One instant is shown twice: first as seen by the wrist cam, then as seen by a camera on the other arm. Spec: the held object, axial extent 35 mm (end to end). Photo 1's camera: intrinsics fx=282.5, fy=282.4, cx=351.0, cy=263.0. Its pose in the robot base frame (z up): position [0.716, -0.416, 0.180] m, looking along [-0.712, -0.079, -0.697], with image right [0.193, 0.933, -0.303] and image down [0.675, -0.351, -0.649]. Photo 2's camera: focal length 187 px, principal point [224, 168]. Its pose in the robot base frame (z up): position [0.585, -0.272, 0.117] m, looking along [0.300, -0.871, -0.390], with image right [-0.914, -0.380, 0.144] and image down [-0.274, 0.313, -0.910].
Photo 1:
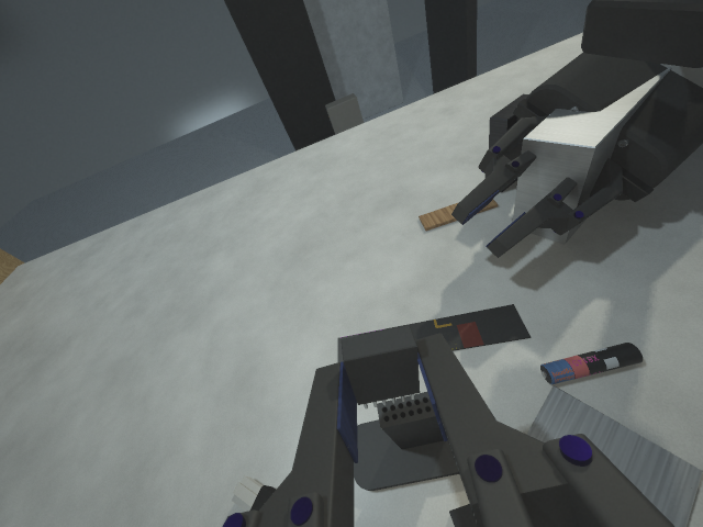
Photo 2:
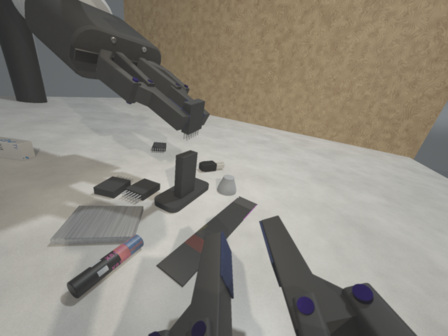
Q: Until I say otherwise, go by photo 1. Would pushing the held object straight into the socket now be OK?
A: No. Tilt the held object's top 7 degrees left and 9 degrees down in the image, pivoting on its lower end. Move the held object 3.8 mm right. Then guide it straight in.
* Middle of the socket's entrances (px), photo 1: [405, 409]
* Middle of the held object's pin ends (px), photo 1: [388, 398]
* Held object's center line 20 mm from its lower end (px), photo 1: [382, 369]
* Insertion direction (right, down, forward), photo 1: [0.30, 0.65, 0.70]
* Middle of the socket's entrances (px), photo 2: [187, 153]
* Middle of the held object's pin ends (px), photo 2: [191, 137]
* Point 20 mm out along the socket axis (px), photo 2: [188, 134]
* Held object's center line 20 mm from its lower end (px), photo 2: [193, 117]
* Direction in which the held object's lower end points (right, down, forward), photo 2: [-0.19, 0.81, 0.56]
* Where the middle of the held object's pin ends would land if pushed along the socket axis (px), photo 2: [189, 153]
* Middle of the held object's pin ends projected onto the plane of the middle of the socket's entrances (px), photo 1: [396, 410]
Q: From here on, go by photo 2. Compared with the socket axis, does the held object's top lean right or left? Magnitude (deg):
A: Right, 1 degree
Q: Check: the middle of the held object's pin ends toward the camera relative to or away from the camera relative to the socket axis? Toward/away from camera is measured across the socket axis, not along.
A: Away
